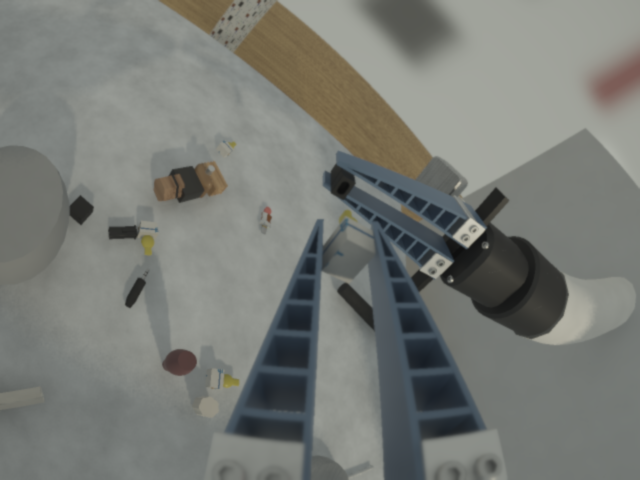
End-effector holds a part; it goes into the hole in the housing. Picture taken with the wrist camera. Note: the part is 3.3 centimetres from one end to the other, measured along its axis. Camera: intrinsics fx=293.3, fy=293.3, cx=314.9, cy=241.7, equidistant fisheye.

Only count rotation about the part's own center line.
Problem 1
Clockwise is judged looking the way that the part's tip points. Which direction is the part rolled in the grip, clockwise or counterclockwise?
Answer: Clockwise

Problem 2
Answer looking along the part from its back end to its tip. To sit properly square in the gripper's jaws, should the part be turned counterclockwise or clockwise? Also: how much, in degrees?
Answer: Counterclockwise, 28.7 deg
